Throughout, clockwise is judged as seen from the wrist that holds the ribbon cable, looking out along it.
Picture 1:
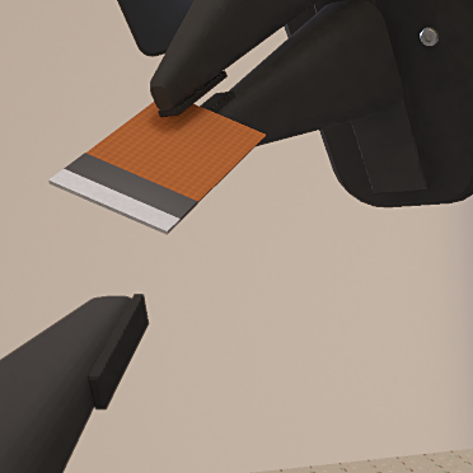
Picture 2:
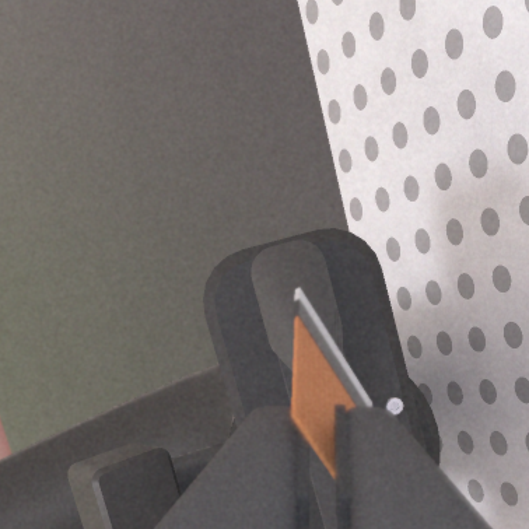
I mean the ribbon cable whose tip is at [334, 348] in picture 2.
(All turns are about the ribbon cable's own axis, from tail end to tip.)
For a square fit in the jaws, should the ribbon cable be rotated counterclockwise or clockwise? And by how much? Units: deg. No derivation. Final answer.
clockwise, 31°
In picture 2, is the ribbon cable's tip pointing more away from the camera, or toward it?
away
